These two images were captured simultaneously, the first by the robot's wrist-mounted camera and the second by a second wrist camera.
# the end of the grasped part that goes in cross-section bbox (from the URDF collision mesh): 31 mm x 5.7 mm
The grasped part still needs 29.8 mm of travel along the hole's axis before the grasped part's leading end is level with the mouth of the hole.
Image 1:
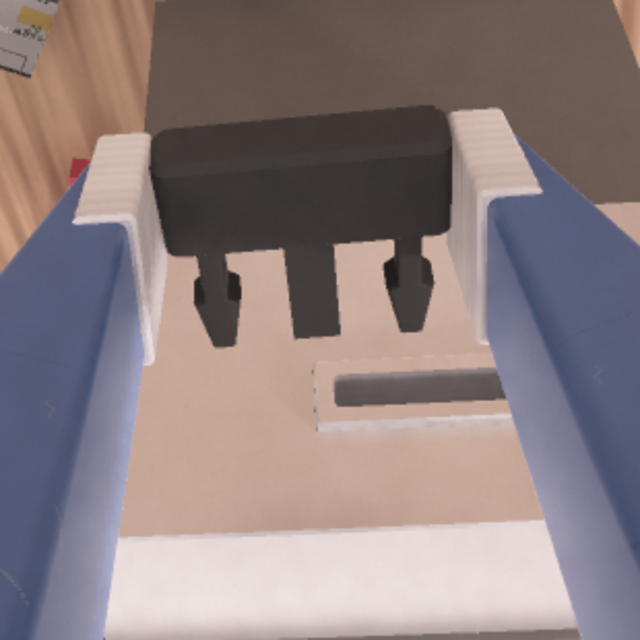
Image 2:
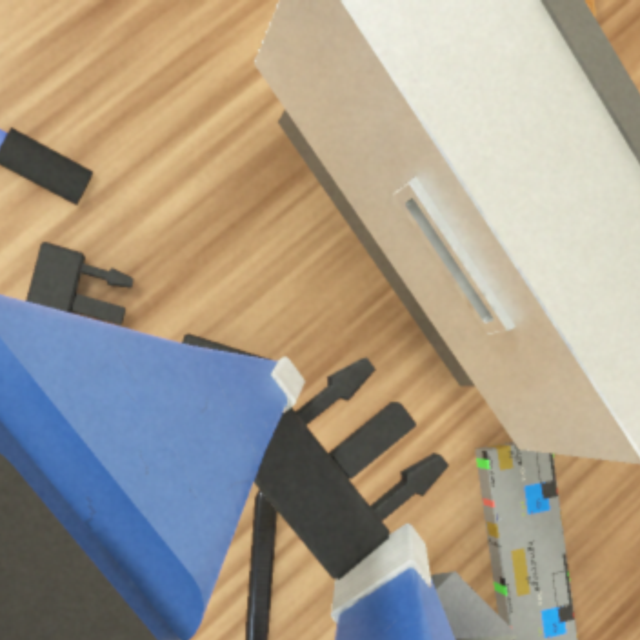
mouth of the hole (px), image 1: (434, 386)
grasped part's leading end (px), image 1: (316, 323)
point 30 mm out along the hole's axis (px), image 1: (441, 257)
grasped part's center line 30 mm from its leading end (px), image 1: (299, 152)
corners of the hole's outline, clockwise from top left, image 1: (332, 374), (532, 365), (539, 397), (334, 407)
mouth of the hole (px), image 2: (449, 262)
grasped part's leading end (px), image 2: (405, 412)
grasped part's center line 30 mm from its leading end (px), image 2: (290, 506)
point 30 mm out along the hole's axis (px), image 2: (341, 343)
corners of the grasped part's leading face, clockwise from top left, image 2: (361, 358), (367, 357), (449, 466), (441, 463)
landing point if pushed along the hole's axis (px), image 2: (514, 326)
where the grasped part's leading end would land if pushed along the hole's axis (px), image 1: (323, 448)
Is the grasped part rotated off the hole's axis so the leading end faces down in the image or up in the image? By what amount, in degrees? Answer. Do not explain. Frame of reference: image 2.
up, 1°
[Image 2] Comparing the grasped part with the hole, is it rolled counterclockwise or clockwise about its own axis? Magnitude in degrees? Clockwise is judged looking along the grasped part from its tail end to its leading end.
counterclockwise, 1°
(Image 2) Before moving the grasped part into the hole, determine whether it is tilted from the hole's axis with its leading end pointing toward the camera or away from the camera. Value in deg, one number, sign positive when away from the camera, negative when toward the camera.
-3
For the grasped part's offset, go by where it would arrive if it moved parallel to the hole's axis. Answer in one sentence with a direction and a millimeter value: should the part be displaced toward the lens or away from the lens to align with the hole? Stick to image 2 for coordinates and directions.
It should be displaced 7.9 mm away from the lens.
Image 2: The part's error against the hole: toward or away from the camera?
Toward
